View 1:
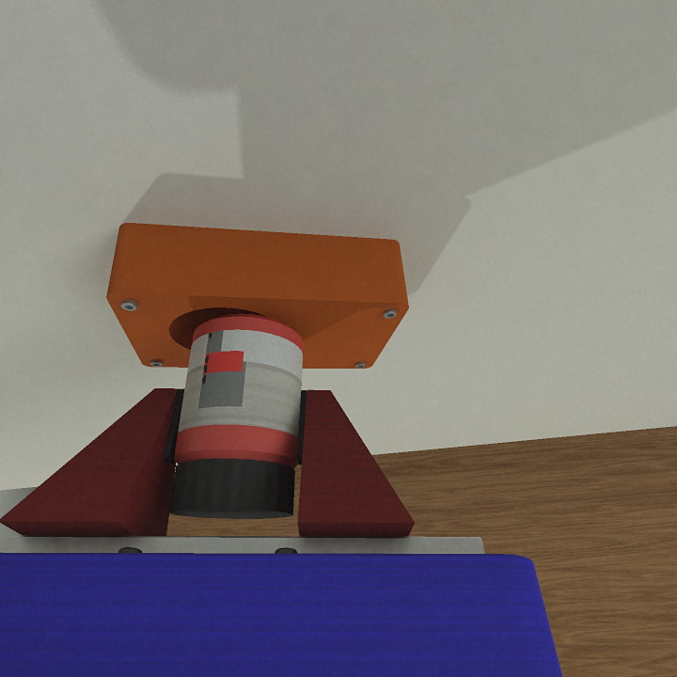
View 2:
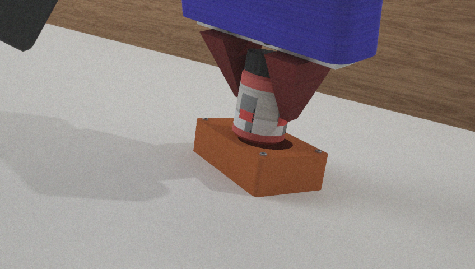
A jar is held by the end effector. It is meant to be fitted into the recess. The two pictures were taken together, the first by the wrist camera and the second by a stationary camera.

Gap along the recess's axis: 1.2 mm
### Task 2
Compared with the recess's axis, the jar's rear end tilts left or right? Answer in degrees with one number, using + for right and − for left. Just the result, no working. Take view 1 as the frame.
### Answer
-4
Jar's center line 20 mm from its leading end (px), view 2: (263, 106)
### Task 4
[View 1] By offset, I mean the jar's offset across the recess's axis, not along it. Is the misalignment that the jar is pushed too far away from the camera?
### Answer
No
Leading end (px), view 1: (249, 336)
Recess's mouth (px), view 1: (227, 334)
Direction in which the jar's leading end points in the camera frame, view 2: [-0.17, 0.93, 0.31]
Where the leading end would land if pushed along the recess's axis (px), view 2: (257, 137)
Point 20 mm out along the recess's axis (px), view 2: (269, 110)
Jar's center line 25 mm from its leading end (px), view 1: (242, 410)
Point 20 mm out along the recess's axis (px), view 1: (224, 392)
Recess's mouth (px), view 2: (265, 140)
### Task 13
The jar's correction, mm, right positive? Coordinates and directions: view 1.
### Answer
-7.2 mm
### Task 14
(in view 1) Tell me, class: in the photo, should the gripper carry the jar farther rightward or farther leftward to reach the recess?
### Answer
It should carry it farther leftward.
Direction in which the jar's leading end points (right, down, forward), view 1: [0.00, -0.90, 0.44]
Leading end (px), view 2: (257, 135)
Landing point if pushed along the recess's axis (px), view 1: (250, 333)
